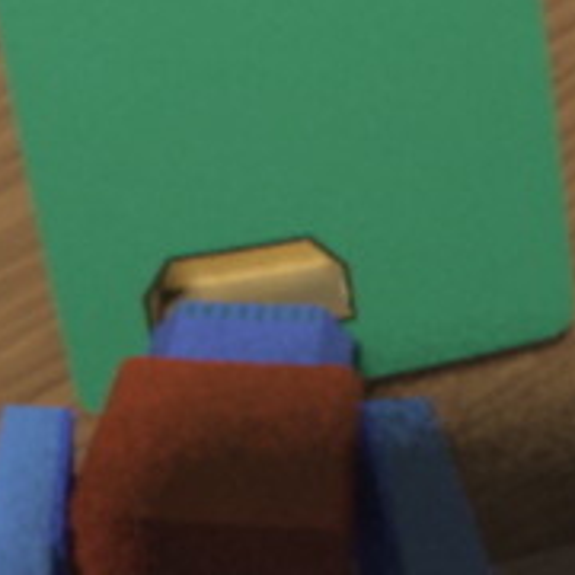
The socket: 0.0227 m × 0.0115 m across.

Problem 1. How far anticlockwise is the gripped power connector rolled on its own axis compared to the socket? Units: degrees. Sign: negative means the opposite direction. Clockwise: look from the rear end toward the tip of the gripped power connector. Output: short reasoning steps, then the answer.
Across its tip, its midline runs from (154, 336) to (352, 345)
Matched to the socket, that would run from (155, 349) to (351, 332)
So it's rolled about 9° clockwise
=> -9

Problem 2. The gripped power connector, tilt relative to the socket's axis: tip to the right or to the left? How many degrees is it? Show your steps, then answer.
Tip at (252, 342)
30 mm back along its center line: (221, 497)
If it were straight, that would be at (271, 493)
The difference has a component of 50.4 px to the left
At about 10.96 px/mm, that's 50.4 / 10.96 = 4.6 mm
Its rear end leans asin(4.6 / 30) = 9° that way, so its tip points to the right
=> 9 degrees right

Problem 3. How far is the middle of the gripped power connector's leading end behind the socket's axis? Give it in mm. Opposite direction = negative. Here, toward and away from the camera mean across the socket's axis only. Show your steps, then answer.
Tip at (252, 342), socket at (247, 293)
Gap along the axis ≈ 8.3 mm
Pushed straight in, it lands at (248, 308)
Its miss has a component of 15.7 px away from the viewer
Scale that way ≈ 7.06 px/mm
Offset = 15.7 / 7.06 = 2.2 mm
=> 2.2
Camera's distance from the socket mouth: 17.0 cm
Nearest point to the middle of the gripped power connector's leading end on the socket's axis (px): (251, 326)
